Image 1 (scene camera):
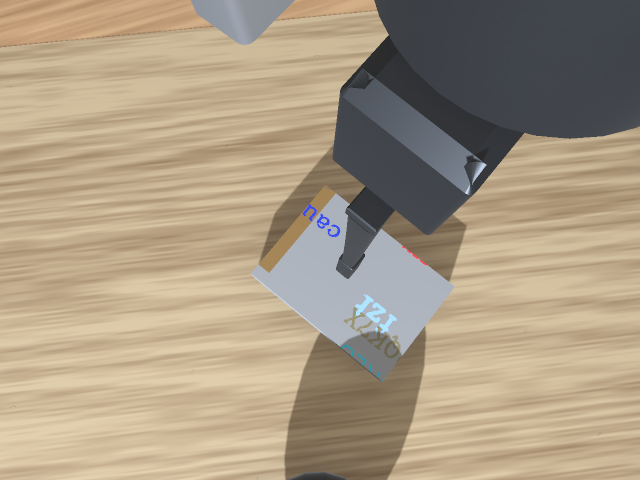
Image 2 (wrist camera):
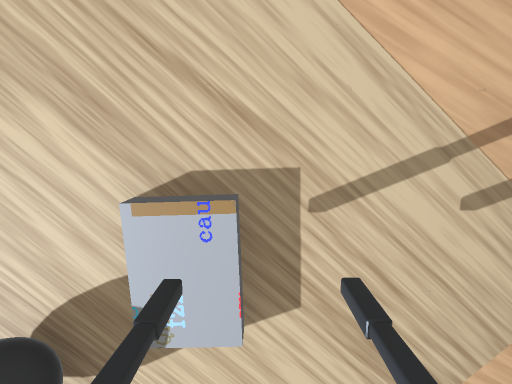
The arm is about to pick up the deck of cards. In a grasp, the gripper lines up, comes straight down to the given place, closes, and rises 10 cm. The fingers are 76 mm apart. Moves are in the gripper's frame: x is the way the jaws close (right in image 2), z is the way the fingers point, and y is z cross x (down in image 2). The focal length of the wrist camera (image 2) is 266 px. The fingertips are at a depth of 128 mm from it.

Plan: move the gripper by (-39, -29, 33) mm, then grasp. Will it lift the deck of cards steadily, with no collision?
Yes
